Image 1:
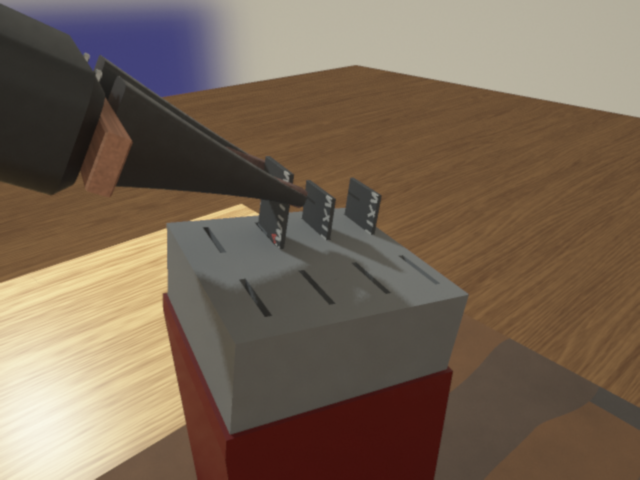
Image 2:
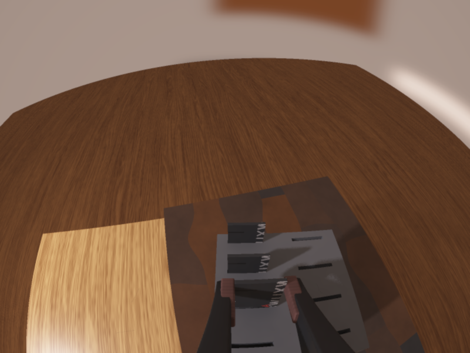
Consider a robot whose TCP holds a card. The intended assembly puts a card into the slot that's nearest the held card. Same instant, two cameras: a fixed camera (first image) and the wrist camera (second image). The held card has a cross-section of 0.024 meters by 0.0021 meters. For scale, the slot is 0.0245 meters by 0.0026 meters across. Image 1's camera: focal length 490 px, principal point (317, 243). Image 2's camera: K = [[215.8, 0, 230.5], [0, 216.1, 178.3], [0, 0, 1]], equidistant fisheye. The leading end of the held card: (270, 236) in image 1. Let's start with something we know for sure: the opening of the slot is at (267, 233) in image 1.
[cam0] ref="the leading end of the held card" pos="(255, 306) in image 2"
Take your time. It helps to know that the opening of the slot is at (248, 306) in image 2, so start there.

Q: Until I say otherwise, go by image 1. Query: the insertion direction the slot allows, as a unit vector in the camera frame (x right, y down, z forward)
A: [-0.12, 0.89, 0.43]
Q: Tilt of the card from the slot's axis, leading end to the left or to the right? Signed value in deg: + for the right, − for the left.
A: -2
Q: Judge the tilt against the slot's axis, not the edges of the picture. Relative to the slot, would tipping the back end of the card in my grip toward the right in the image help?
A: No
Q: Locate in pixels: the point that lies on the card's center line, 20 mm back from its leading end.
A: (275, 192)
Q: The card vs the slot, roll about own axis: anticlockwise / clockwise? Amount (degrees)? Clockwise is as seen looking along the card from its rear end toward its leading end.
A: 0°
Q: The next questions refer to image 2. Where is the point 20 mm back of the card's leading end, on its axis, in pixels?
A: (258, 292)
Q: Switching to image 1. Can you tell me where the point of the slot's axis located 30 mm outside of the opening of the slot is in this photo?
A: (273, 167)
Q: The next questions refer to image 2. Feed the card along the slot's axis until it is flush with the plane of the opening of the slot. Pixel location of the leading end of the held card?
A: (255, 306)
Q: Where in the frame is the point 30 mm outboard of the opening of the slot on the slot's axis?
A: (253, 285)
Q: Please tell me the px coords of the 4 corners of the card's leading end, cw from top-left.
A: (234, 305), (275, 303), (276, 306), (234, 308)
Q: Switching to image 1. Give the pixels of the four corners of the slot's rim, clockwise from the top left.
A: (254, 222), (259, 222), (281, 245), (275, 246)
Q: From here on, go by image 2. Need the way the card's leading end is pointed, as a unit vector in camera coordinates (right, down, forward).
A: [0.01, 0.82, 0.57]
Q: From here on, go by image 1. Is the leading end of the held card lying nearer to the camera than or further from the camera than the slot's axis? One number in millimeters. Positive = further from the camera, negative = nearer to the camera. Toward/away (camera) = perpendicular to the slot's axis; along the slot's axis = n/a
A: -3
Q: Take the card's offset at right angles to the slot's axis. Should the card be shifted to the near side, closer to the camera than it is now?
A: No
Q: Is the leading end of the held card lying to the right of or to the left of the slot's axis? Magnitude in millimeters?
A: 1 mm right
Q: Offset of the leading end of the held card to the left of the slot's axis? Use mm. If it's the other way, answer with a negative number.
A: -1
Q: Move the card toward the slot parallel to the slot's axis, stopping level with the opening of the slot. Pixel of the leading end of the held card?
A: (270, 237)
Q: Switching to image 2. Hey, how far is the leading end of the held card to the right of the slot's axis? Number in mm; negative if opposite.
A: 4
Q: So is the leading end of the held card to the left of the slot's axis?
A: No
